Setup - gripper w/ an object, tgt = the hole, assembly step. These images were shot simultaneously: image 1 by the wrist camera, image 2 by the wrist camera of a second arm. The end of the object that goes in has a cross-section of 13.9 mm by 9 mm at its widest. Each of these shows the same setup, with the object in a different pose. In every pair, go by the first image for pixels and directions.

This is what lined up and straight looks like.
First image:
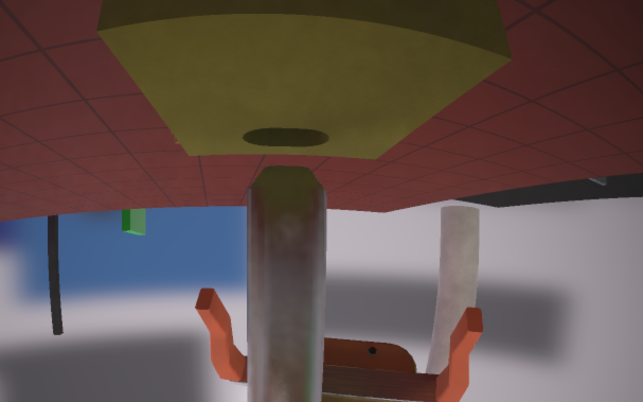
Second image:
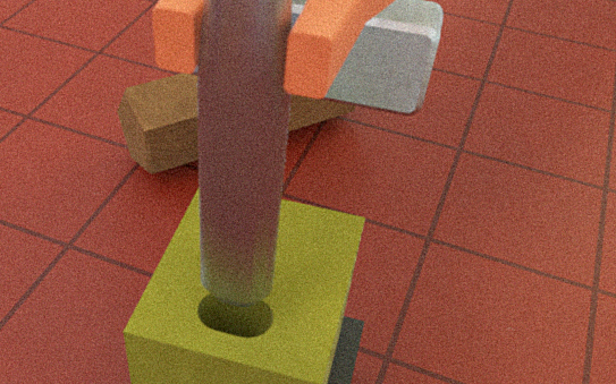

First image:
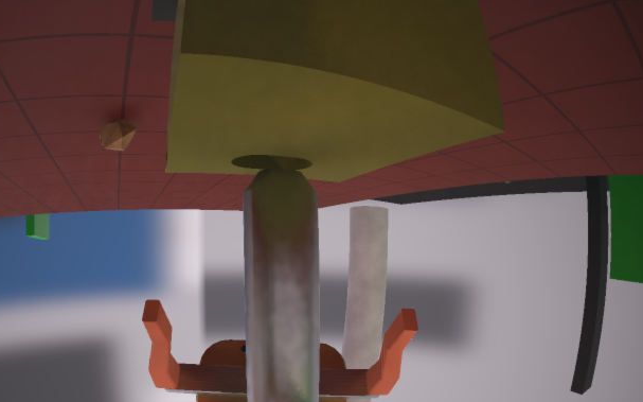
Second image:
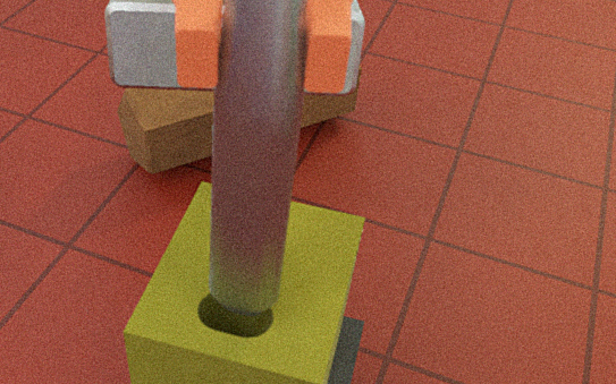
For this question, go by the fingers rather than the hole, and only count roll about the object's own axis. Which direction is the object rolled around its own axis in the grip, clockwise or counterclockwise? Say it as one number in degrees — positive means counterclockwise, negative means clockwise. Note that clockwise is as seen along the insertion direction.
-15
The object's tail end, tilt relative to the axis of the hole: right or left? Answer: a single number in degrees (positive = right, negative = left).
1
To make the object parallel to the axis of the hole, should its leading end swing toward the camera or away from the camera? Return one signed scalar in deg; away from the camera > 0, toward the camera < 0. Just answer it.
-4
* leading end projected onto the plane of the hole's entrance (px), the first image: [280, 162]

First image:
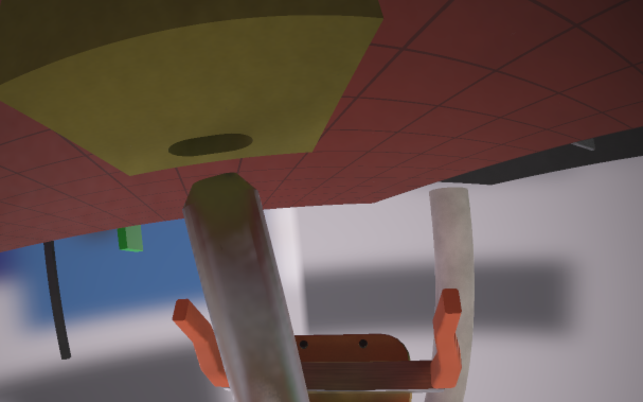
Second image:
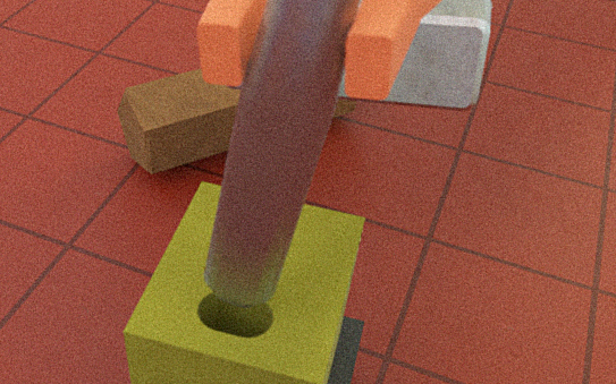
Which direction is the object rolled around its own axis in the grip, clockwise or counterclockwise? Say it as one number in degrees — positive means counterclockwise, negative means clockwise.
0
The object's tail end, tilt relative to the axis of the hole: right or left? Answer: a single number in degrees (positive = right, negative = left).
8
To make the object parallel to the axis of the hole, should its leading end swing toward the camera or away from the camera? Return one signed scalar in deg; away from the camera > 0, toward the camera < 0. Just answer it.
-2
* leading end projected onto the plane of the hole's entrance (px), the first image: [211, 146]
